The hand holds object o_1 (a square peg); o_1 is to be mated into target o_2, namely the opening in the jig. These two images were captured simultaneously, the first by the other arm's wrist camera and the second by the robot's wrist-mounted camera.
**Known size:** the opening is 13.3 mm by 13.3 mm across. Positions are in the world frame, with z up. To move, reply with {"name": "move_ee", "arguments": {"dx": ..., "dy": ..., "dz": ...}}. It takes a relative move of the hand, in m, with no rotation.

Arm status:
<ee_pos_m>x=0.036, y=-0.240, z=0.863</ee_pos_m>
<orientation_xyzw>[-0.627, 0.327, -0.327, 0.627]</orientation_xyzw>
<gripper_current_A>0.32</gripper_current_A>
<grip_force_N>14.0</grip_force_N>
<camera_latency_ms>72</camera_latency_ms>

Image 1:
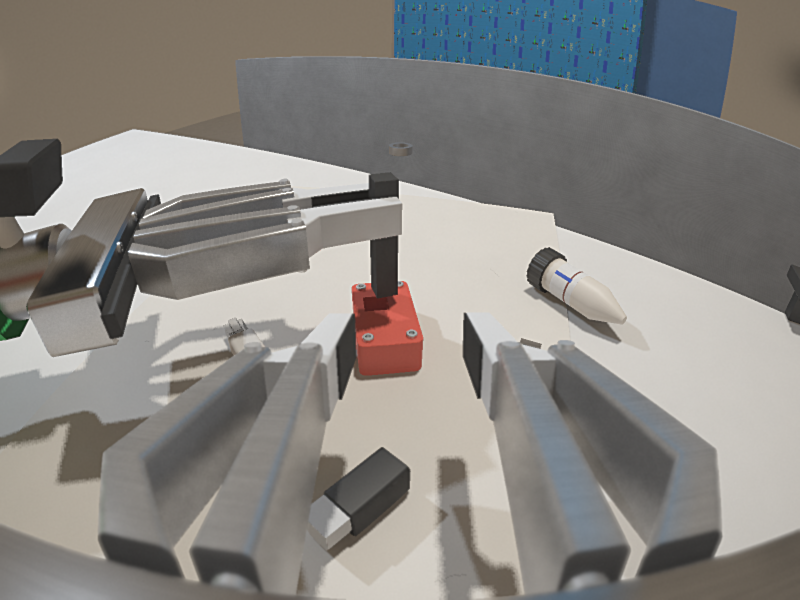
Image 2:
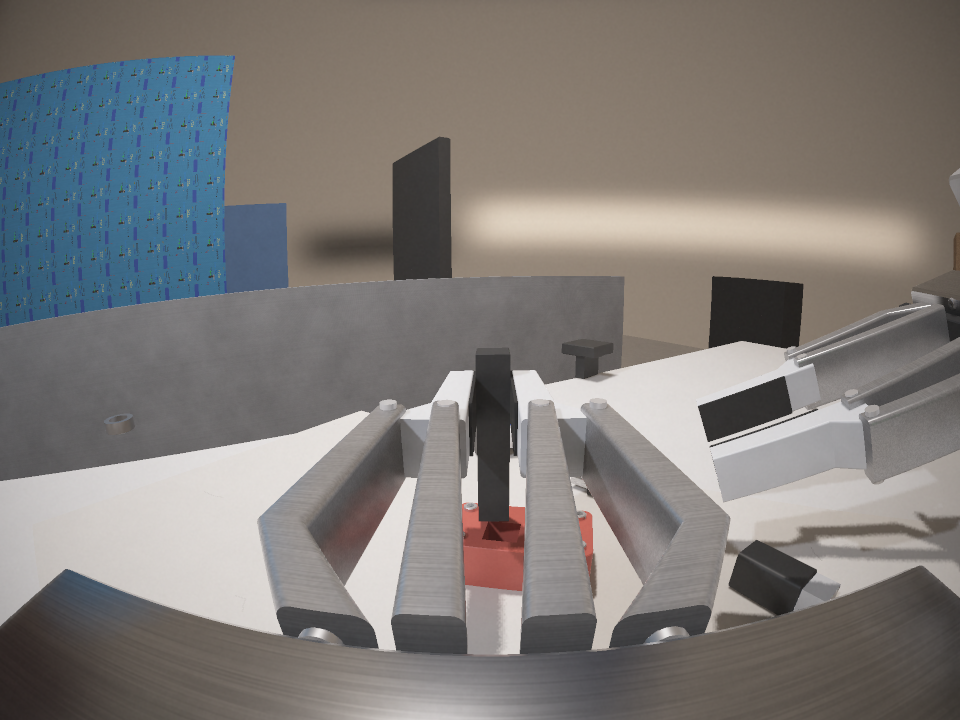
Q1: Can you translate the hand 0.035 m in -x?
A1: {"name": "move_ee", "arguments": {"dx": -0.035, "dy": 0.000, "dz": 0.000}}
